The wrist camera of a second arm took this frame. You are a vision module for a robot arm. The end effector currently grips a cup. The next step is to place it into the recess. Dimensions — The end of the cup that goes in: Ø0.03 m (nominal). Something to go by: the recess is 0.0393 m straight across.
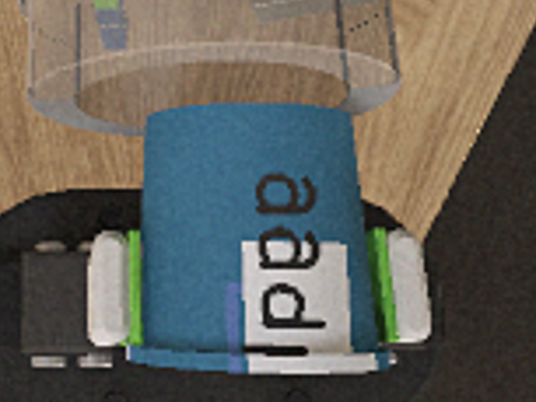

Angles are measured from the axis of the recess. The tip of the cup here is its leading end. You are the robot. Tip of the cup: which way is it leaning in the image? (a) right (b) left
a
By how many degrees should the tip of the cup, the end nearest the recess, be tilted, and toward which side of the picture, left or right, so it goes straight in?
2° to the left
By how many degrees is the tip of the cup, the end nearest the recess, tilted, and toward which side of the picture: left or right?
2° to the right
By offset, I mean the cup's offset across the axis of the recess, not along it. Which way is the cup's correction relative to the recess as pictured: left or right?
Left
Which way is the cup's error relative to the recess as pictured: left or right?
Right
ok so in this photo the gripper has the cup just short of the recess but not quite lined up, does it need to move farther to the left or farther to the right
farther to the left
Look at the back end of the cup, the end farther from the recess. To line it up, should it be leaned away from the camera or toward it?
Toward it
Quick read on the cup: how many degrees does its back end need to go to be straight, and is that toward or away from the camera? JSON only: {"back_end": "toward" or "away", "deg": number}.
{"back_end": "toward", "deg": 4}
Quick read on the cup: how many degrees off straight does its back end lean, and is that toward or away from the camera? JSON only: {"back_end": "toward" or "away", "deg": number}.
{"back_end": "away", "deg": 4}
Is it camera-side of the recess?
No.
